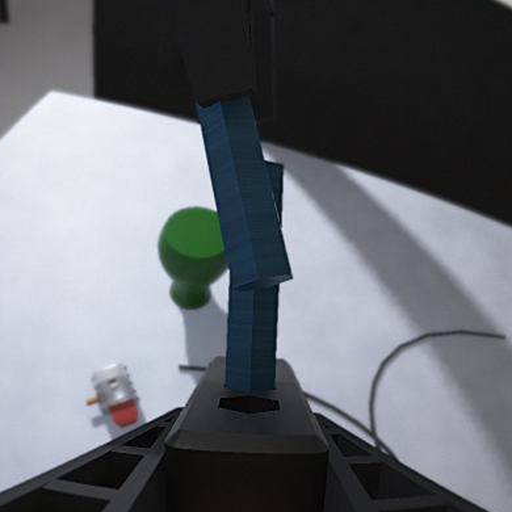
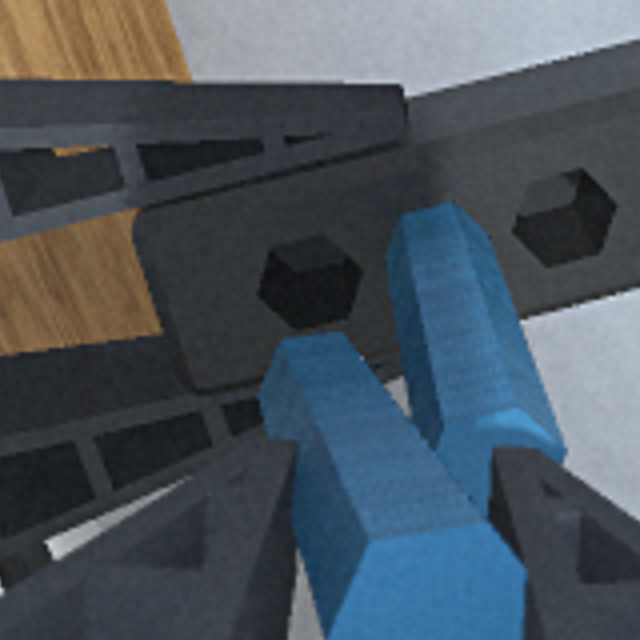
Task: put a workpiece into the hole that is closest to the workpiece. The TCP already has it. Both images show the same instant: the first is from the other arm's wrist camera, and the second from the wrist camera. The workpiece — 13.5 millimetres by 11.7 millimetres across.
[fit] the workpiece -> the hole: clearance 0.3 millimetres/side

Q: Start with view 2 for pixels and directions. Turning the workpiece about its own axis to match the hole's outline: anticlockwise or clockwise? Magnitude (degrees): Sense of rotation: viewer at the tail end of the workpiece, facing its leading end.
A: Anticlockwise, 8 deg

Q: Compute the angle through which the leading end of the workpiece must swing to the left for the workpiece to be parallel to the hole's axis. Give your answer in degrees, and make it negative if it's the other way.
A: -5

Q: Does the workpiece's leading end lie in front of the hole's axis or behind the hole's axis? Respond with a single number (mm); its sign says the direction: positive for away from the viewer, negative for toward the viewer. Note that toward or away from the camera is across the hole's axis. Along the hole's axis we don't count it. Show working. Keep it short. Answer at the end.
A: View 2: leading end at [318, 386], hole at [310, 283]
View 1: leading end at [264, 283], hole at [249, 403]
Let g be the gap along the axis, d the offset away from view 2's camera, and s the offset to the right in view 2
s ≈ 0.6 mm
In view 2 it looks 11.6 mm out along the axis: 0.4 g + 0.92 d = 11.6
In view 1 it looks 23.9 mm out along the axis: 0.96 g - 0.06 d + 0.26 s = 23.9
Solving: g = 24.8 mm, d = 1.8 mm
=> 1.8

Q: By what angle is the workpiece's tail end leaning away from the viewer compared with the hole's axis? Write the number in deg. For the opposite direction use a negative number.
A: -16
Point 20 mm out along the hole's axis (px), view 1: [253, 307]
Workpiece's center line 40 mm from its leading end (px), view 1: [226, 113]
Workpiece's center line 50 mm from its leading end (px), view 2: [383, 514]
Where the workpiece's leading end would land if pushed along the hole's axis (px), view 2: [315, 296]
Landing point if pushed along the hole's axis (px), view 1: [258, 404]

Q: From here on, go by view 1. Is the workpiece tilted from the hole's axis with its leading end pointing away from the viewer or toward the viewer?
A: Toward

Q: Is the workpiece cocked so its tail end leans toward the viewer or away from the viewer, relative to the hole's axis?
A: Away
